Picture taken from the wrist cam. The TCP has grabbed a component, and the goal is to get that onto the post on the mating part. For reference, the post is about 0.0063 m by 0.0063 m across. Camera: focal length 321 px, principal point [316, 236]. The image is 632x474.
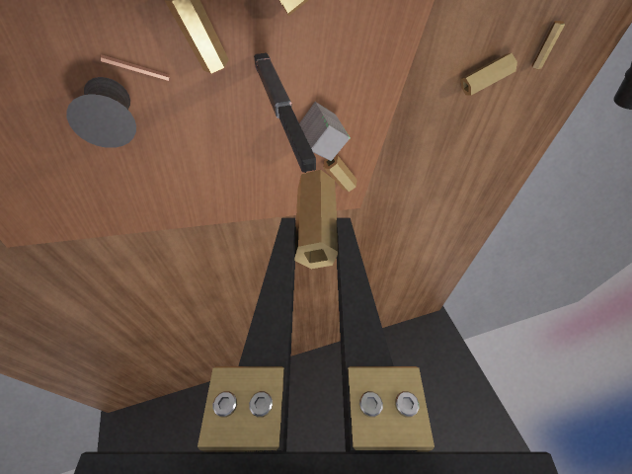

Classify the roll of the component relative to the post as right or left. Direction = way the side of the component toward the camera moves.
left
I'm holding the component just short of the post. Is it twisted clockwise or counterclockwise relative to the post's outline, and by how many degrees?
Counterclockwise, 17 degrees.
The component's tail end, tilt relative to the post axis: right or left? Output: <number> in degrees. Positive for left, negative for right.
16
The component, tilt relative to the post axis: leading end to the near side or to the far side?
far side
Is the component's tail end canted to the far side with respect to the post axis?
no
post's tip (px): [309, 167]
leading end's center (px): [316, 183]
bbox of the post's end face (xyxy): [303, 161, 315, 173]
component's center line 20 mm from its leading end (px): [316, 220]
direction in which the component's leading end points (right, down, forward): [0.00, -0.78, 0.63]
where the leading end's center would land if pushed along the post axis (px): [310, 170]
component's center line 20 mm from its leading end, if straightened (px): [331, 219]
